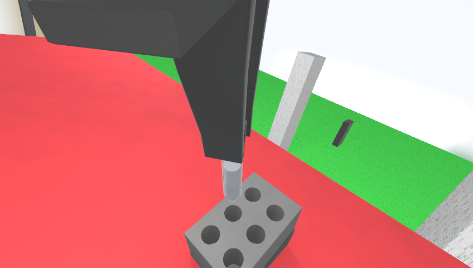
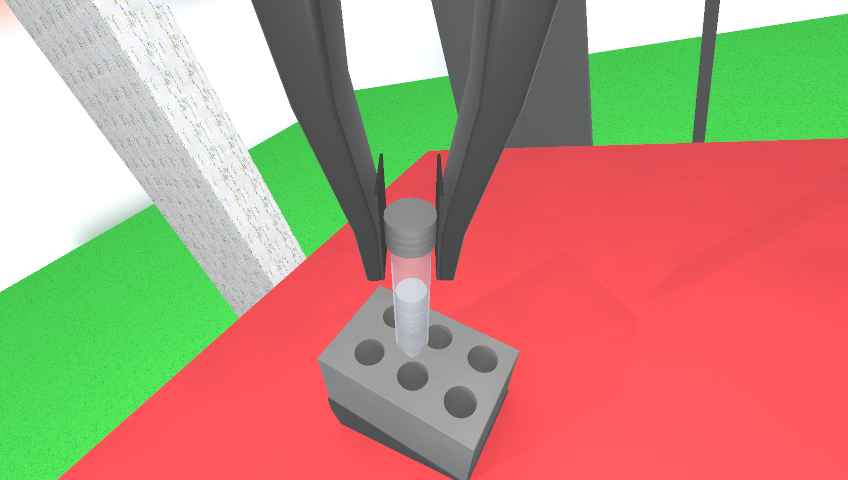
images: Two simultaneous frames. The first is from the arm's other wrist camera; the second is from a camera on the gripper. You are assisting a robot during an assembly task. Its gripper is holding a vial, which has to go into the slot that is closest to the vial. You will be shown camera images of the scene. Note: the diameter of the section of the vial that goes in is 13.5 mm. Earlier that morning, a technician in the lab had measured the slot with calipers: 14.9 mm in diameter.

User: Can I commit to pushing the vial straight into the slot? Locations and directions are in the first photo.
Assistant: Yes. It's lined up and straight, so slide it straight in.
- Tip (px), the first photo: [232, 200]
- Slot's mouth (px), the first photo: [233, 213]
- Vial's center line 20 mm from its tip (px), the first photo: [232, 185]
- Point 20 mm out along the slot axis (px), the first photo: [233, 200]
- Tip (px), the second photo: [412, 354]
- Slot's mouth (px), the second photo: [412, 375]
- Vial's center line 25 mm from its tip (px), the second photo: [411, 320]
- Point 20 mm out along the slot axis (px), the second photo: [412, 353]
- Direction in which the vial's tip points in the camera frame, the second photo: [-0.01, 0.72, 0.69]
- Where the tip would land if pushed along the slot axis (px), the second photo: [412, 376]
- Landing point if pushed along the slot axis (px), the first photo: [232, 213]
